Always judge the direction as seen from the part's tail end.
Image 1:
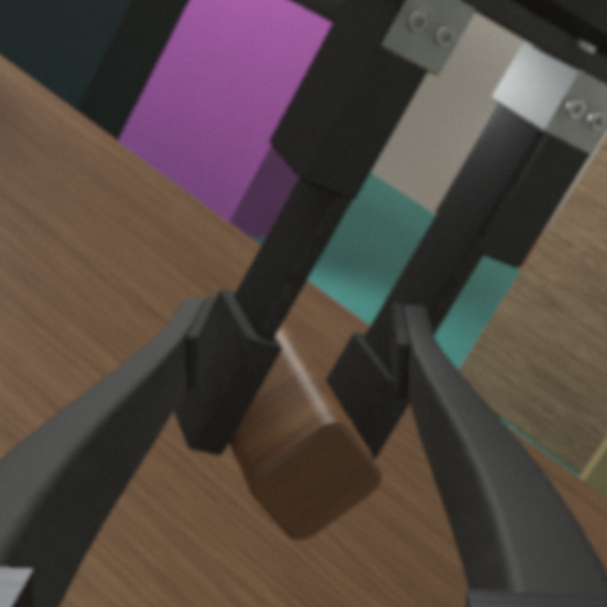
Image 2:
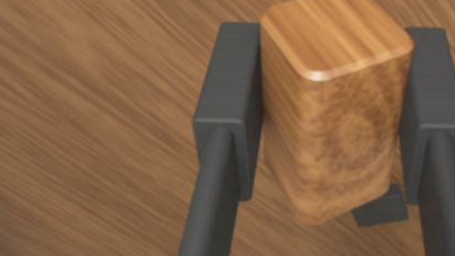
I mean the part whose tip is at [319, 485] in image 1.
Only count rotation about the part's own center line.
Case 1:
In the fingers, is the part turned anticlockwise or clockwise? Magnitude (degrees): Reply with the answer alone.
30° anticlockwise
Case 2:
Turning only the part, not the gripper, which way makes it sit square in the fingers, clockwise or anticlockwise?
Clockwise
